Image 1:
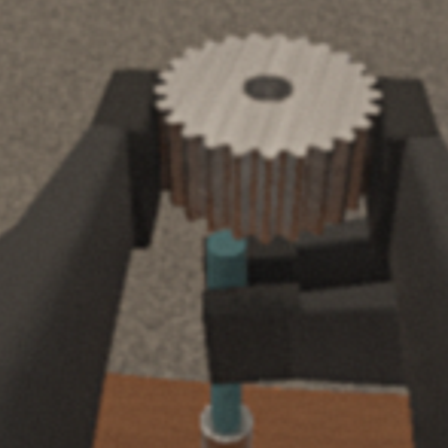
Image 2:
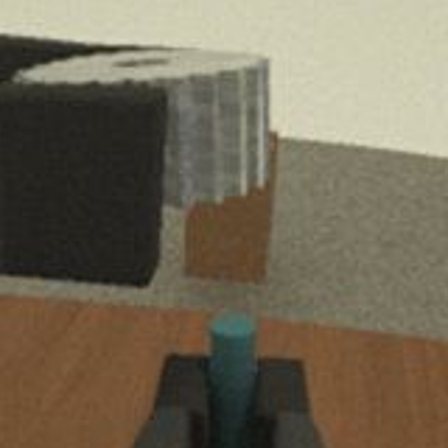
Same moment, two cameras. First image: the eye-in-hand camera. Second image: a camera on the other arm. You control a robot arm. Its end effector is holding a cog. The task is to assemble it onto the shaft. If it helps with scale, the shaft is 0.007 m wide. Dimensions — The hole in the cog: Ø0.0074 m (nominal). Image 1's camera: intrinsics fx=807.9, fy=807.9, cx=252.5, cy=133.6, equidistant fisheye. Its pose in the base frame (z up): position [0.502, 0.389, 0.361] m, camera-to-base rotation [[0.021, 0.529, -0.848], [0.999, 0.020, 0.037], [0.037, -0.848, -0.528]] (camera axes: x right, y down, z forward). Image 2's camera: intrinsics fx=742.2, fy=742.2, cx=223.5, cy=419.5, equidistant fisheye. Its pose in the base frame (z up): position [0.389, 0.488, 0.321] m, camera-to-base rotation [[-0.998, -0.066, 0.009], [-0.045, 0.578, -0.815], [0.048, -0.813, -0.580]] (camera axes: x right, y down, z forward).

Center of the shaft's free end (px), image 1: [226, 243]
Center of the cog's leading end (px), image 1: [264, 170]
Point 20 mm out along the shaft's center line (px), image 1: [226, 152]
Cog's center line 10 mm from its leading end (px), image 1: [266, 116]
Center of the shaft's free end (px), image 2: [233, 325]
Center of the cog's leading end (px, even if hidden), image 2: [148, 174]
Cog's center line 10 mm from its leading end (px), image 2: [143, 99]
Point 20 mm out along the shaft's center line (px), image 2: [235, 196]
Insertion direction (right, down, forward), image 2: [-0.01, 0.83, 0.56]
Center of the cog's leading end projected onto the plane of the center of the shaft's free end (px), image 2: [153, 341]
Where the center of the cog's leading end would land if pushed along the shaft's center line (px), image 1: [260, 287]
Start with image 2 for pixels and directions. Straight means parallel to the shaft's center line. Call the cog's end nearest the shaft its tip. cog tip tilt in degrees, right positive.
2
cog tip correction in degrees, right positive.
-2
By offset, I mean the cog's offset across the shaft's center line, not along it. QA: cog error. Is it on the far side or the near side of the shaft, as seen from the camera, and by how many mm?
Near side, 4.9 mm
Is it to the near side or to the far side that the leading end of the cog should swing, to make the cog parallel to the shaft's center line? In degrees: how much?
0°
